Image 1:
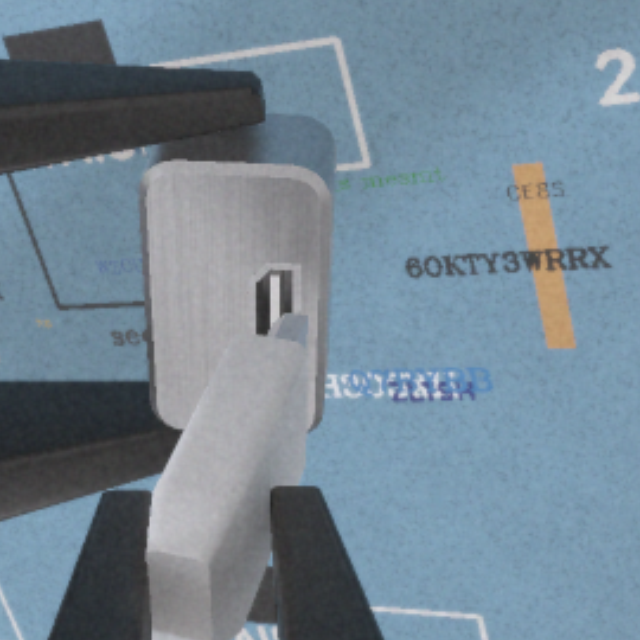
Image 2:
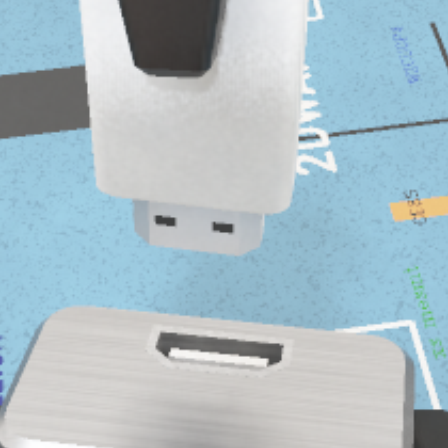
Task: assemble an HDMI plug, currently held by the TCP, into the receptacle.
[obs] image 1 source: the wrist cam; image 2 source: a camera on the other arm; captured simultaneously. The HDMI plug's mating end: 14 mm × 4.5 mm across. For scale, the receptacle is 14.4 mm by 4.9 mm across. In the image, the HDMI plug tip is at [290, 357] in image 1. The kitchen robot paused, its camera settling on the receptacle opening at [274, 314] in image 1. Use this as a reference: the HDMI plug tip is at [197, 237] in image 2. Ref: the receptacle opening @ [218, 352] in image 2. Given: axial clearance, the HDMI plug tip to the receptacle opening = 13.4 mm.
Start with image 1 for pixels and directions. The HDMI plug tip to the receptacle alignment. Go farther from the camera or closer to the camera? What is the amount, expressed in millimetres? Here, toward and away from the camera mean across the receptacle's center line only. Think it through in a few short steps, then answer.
Image 1: tip at [290, 357], receptacle at [274, 314]
Image 2: tip at [197, 237], receptacle at [218, 352]
Let g be the gap along the axis, d the offset away from image 1's camera, and s the offset to the right in image 1
s ≈ 2.8 mm
In image 1 it looks 4.9 mm out along the axis: 0.56 g + 0.83 d - 0.01 s = 4.9
In image 2 it looks 12.5 mm out along the axis: 0.76 g - 0.17 d + 0.63 s = 12.5
Solving: g = 13.4 mm, d = -3.1 mm
Answer: farther, 3.1 mm
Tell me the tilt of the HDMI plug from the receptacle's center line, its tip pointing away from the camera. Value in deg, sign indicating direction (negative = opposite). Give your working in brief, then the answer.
If it were straight, the HDMI plug would be seen about 36° from end-on
It's seen about 40° from end-on
Its rear end leans 40 - 36 = 4° farther from the camera, so its tip points closer to the camera
Answer: -4
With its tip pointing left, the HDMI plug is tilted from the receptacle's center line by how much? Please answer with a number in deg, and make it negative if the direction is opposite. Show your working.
Tip at [290, 357]
30 mm back along its center line: [216, 522]
If it were straight, that would be at [268, 522]
The difference has a component of 50.9 px left
At about 9.42 px/mm, that's 50.9 / 9.42 = 5.4 mm
Its rear end leans asin(5.4 / 30) = 10° that way, so its tip points right
Answer: -10
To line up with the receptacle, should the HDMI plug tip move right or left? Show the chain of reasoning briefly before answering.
Tip at [290, 357], receptacle at [274, 314]
Gap along the axis ≈ 13.4 mm
Pushed straight in, it lands at [297, 298]
Its miss has a component of 20.9 px right
Scale that way ≈ 7.46 px/mm
Offset = 20.9 / 7.46 = 2.8 mm
Answer: left
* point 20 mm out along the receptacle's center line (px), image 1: [260, 405]
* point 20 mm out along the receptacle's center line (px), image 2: [218, 205]
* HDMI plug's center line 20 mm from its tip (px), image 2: [196, 94]
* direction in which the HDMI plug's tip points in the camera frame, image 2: [-0.01, 0.72, 0.69]
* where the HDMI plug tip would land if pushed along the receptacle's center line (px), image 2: [198, 332]
